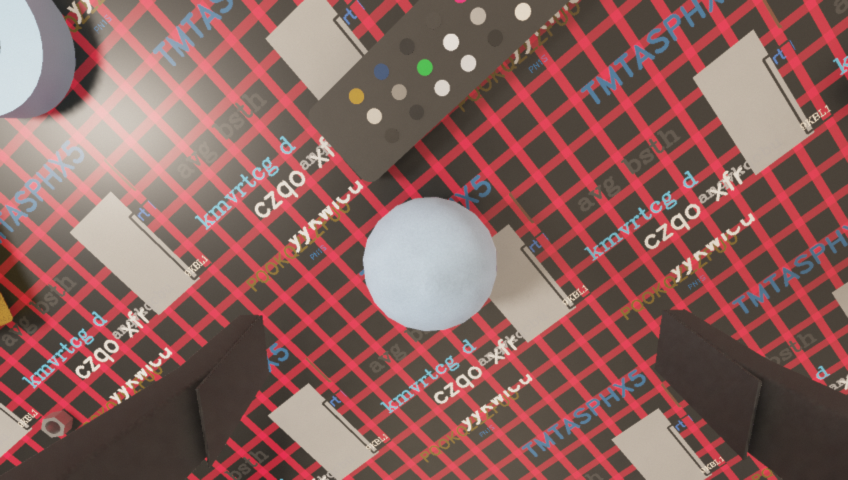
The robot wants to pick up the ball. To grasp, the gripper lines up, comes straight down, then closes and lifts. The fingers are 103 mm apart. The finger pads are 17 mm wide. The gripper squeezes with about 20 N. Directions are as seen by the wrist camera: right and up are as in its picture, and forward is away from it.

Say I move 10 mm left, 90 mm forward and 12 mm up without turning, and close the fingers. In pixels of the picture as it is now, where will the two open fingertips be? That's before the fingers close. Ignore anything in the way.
(313, 272) and (532, 269)

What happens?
It's held firmly, and lifts cleanly.
